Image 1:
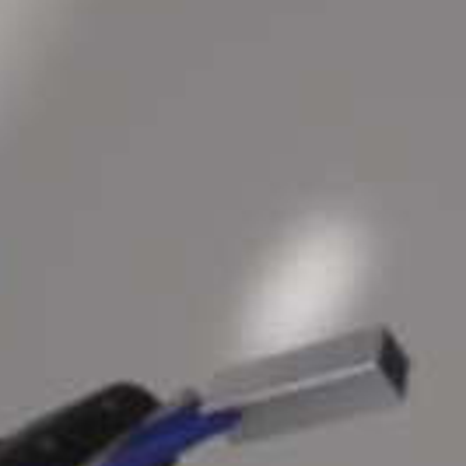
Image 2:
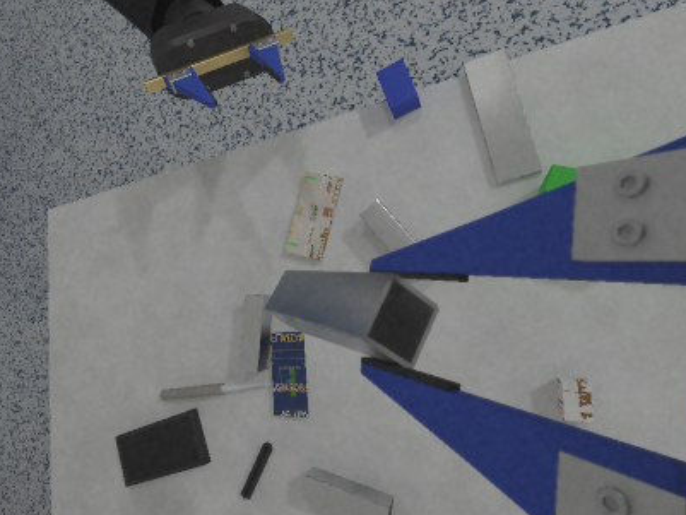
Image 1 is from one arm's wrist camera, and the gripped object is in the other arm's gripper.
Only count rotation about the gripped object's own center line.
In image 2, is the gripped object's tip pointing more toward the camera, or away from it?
away

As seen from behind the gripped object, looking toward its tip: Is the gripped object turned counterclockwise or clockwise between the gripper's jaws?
clockwise

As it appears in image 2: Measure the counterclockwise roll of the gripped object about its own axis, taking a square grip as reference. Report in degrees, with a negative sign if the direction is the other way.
-25

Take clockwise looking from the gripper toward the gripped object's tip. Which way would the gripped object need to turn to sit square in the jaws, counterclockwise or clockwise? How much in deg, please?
counterclockwise, 25 deg
